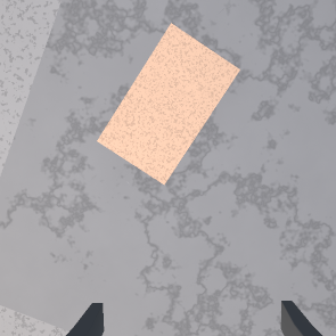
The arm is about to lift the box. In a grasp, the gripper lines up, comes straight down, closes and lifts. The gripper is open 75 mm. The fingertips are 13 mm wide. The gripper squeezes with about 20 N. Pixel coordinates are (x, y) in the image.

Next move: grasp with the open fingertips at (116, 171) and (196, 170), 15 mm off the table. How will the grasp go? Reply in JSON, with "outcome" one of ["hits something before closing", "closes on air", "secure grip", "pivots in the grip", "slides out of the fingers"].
{"outcome": "slides out of the fingers"}
